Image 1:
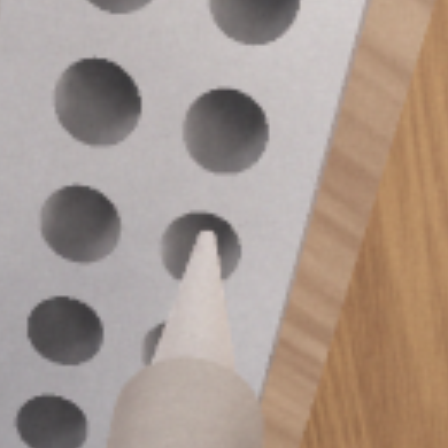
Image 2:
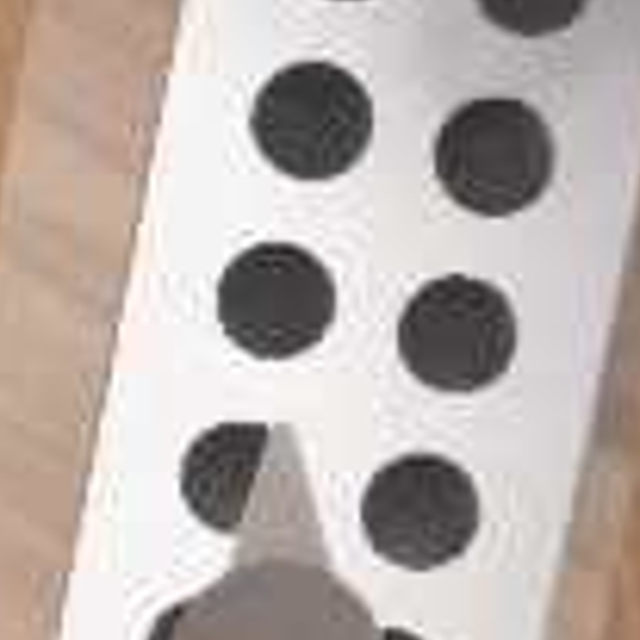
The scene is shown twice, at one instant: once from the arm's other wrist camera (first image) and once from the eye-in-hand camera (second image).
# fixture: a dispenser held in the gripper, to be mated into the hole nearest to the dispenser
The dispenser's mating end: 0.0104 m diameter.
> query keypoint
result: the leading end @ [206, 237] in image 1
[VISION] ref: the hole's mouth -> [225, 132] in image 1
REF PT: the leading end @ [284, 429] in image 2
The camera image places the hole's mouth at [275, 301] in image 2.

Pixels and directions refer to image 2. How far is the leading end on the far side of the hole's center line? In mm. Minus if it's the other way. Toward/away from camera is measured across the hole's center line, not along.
0
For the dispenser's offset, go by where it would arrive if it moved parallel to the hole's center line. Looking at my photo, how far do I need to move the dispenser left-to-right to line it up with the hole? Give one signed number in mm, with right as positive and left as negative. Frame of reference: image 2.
-1 mm
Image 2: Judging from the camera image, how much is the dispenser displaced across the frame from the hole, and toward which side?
1 mm toward the right
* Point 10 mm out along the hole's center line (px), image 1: [223, 155]
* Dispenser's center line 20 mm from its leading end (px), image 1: [199, 310]
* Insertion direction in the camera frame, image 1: [0.02, -0.61, 0.79]
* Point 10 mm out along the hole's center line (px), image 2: [274, 329]
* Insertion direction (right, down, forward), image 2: [-0.03, -0.08, 1.00]
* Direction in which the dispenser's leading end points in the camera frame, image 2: [-0.03, -0.09, 1.00]
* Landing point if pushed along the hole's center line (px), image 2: [287, 299]
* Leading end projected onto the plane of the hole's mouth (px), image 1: [217, 133]
